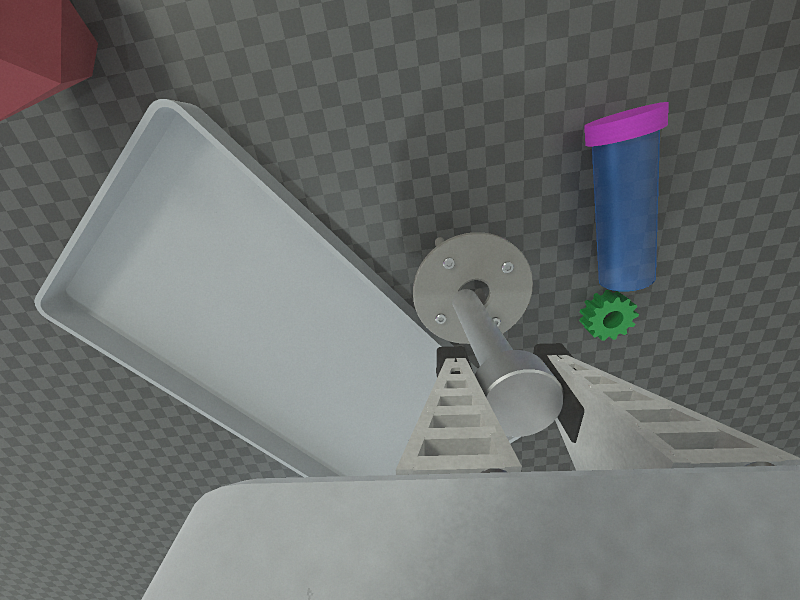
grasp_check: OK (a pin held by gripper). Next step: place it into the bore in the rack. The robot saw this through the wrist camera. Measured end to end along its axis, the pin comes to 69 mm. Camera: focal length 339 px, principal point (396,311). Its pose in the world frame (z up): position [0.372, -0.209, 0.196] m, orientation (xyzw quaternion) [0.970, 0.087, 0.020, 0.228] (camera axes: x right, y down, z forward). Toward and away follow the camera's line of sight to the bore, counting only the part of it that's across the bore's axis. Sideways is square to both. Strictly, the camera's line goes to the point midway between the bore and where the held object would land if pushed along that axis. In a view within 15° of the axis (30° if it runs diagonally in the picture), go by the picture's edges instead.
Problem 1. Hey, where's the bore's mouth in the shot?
(475,295)
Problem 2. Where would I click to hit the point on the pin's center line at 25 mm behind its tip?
(479,326)
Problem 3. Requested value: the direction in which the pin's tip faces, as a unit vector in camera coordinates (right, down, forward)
[-0.02, -0.40, 0.92]
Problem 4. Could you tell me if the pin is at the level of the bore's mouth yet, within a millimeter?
yes
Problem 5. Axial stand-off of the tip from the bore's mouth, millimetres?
0.5 mm
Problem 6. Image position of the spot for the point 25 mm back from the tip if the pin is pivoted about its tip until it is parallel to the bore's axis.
(477,330)
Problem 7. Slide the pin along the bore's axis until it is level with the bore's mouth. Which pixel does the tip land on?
(464,300)
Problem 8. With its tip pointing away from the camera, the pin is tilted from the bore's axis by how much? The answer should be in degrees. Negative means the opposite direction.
2
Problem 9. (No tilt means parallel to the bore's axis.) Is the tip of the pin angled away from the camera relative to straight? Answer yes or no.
yes
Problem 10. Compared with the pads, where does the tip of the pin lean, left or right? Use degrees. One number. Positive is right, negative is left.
-1
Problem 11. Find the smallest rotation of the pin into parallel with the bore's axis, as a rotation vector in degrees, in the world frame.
[3, -1, 0]
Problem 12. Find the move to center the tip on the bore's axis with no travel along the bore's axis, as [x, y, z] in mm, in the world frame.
[3.7, 3.0, 0.0]
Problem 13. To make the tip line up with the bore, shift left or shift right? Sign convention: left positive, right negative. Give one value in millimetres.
-4.8
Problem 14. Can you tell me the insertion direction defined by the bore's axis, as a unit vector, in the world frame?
[0.00, 0.00, -1.00]
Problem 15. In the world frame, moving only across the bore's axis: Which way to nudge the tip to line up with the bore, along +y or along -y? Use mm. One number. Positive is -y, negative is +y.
-3.0
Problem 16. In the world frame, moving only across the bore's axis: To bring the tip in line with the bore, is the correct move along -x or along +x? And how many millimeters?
3.7 mm +x
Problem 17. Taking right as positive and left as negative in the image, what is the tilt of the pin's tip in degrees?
-2°
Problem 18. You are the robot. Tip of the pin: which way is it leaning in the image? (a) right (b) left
b
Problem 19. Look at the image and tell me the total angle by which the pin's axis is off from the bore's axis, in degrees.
3
